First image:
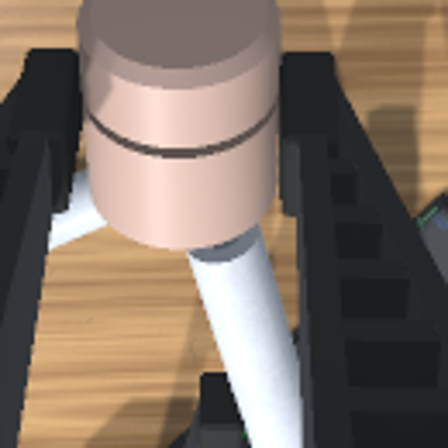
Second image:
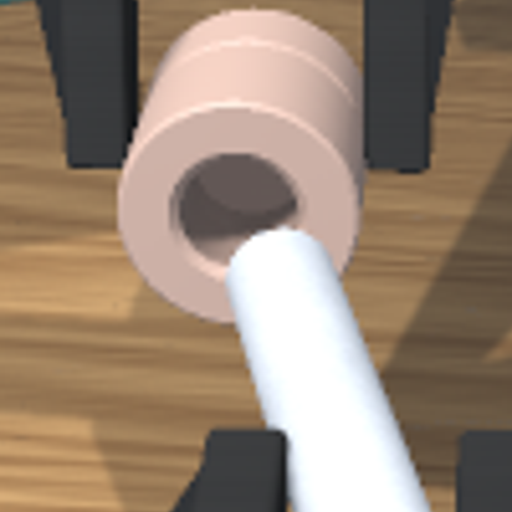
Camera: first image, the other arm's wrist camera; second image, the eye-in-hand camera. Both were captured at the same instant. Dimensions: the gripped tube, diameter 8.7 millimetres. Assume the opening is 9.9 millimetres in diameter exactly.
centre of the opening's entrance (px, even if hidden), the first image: [182, 182]
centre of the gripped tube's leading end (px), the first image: [221, 234]
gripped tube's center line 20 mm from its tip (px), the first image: [256, 347]
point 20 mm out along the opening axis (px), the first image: [185, 304]
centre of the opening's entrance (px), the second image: [238, 218]
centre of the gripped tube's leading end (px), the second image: [280, 279]
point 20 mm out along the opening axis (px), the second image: [215, 325]
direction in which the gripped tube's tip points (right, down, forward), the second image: [-0.20, -0.49, 0.85]
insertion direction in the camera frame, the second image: [0.01, -0.51, 0.86]
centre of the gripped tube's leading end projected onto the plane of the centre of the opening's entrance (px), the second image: [288, 231]
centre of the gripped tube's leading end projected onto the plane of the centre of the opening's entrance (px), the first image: [221, 175]
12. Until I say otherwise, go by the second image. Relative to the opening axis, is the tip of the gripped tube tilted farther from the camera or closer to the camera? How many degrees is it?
3 degrees farther
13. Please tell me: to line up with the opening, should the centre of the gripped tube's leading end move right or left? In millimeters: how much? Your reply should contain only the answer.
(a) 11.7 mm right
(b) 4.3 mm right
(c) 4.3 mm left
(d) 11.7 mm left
c
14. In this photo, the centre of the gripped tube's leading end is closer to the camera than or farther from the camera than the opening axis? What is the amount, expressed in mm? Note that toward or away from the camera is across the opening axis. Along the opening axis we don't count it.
0.3 mm farther
